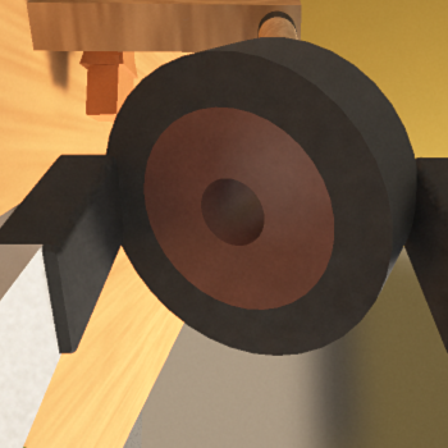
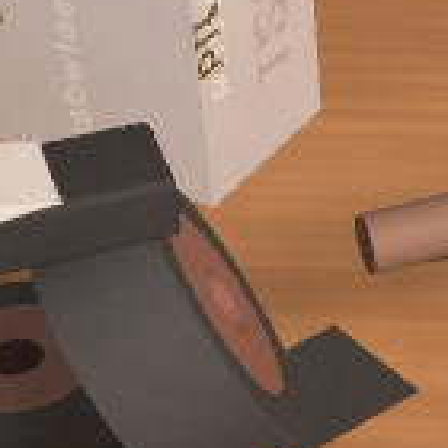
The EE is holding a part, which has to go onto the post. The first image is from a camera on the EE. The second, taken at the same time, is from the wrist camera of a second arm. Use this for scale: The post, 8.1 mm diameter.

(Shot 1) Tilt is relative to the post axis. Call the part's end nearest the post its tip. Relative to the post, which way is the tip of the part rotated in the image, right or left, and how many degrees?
Right, 25 degrees

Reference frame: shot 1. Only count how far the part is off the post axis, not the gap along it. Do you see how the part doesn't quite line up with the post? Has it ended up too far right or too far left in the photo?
It's ended up too far left.

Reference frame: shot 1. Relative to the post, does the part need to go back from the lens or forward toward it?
Forward toward the lens, 3.5 mm.

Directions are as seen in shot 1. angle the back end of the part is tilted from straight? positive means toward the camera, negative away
+7°

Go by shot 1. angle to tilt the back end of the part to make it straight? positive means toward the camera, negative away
-7°
